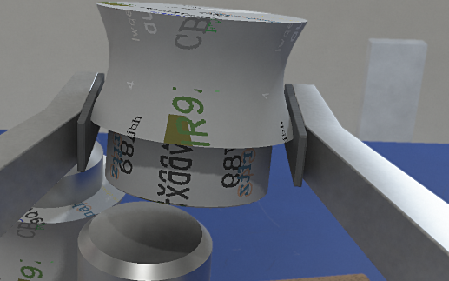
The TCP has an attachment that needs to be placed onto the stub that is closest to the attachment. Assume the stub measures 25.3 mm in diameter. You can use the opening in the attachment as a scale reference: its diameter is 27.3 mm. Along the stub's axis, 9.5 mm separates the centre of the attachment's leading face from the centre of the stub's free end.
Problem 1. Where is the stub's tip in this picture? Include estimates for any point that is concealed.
(145, 230)

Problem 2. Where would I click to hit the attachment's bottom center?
(185, 181)

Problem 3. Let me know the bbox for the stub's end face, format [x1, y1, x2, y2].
[88, 201, 202, 263]

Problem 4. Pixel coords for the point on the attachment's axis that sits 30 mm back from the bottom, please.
(200, 19)

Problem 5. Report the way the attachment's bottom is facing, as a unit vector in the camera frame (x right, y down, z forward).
[-0.08, 0.99, 0.13]

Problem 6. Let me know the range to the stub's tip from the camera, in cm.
13.8 cm

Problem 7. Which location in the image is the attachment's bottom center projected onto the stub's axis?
(147, 184)

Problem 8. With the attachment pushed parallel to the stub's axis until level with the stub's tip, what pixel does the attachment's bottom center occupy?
(183, 226)

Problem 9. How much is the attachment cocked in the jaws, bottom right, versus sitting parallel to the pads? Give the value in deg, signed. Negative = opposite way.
-2

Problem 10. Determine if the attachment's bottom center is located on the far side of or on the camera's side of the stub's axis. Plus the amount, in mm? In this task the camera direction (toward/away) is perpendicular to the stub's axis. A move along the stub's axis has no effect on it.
far side, 2.2 mm

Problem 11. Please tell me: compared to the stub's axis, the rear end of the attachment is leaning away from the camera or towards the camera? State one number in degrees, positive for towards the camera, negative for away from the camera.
-12

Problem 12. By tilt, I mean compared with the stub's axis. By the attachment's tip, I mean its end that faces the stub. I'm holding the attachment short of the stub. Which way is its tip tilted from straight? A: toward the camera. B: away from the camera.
A
